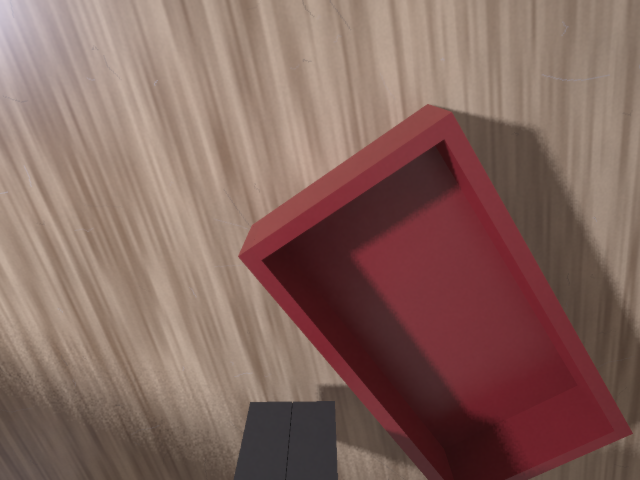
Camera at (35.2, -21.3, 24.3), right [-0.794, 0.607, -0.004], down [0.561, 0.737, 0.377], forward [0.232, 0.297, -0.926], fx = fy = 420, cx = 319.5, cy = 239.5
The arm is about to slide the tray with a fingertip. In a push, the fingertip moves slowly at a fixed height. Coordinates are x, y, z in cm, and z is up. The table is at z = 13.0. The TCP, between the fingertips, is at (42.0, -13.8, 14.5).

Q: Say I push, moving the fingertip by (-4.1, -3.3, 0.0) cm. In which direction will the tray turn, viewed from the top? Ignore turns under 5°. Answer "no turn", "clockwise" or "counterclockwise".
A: clockwise

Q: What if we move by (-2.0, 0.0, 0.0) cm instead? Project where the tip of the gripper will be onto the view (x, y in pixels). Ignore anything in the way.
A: (347, 394)

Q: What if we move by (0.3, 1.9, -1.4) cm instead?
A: (324, 432)
